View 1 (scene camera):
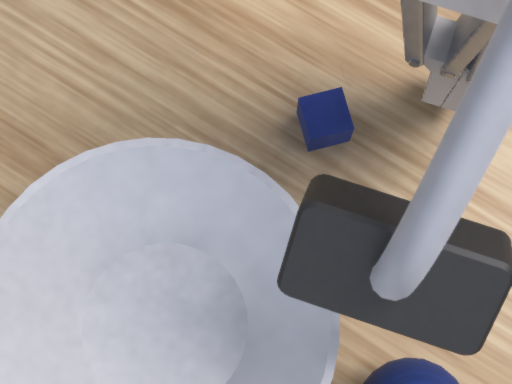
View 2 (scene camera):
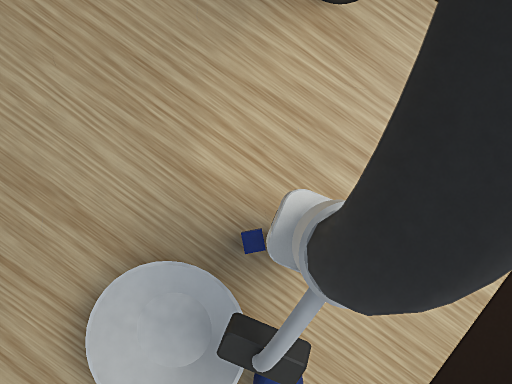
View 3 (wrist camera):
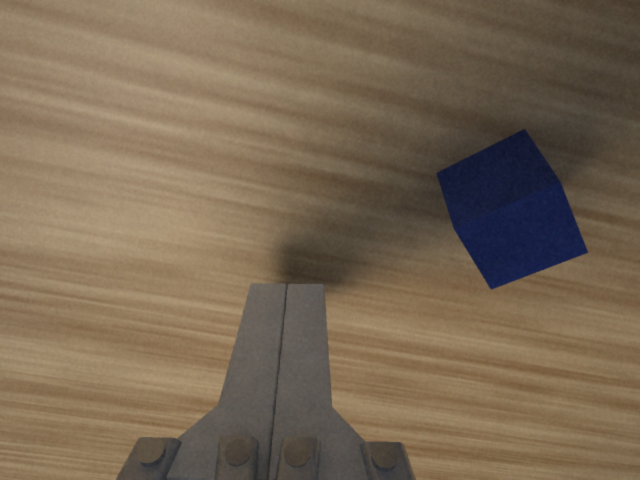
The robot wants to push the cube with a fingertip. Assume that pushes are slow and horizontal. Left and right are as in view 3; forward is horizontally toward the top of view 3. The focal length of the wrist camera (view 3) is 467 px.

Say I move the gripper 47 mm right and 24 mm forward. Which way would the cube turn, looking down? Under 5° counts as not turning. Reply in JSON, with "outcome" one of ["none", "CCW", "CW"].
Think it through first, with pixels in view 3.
The push goes from [288, 309] to [493, 239].
In view 3, it goes mostly right.
The center of mass is at [507, 210].
The push's line passes below the center of mass.
Pushing right, below the center of mass, turns it counterclockwise.
Answer: {"outcome": "CCW"}

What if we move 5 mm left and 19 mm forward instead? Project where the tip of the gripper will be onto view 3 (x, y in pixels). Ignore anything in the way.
[265, 253]
